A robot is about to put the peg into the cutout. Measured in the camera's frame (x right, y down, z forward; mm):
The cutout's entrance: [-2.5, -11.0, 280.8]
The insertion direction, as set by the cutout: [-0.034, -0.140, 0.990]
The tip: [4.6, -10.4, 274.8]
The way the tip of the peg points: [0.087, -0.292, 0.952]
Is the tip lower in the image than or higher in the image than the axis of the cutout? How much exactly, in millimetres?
Higher, 0.3 mm

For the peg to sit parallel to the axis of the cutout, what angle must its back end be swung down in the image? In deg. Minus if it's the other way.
-9.0

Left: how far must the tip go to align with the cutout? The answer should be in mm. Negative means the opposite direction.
6.9

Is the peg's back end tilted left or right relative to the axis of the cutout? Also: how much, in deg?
Left, 6.9°
